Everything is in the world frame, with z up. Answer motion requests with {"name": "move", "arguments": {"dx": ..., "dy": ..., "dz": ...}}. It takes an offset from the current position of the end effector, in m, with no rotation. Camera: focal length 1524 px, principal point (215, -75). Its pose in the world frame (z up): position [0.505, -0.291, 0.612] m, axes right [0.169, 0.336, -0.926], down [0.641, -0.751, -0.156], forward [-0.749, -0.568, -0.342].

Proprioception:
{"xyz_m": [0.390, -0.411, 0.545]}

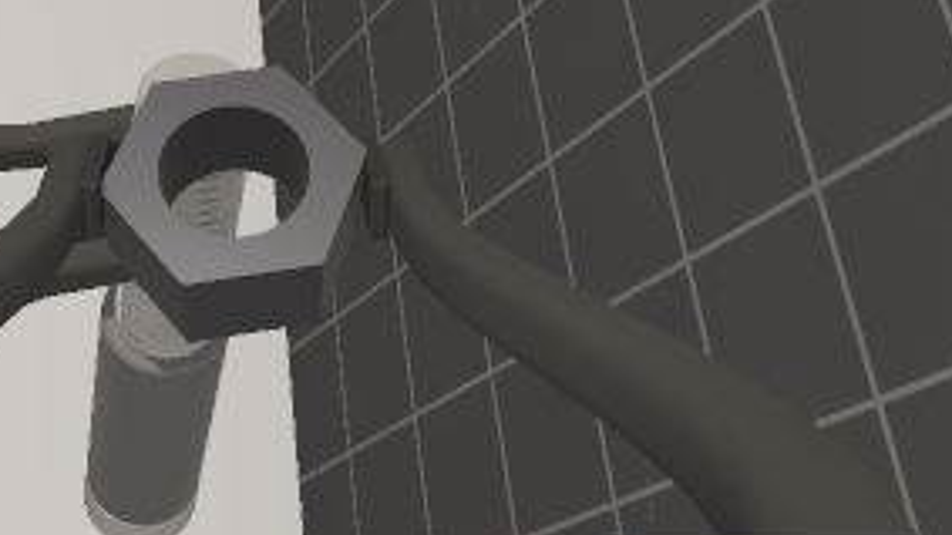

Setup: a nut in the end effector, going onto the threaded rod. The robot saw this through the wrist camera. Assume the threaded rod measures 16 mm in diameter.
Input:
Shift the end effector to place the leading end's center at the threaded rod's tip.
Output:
{"name": "move", "arguments": {"dx": -0.022, "dy": -0.001, "dz": 0.001}}
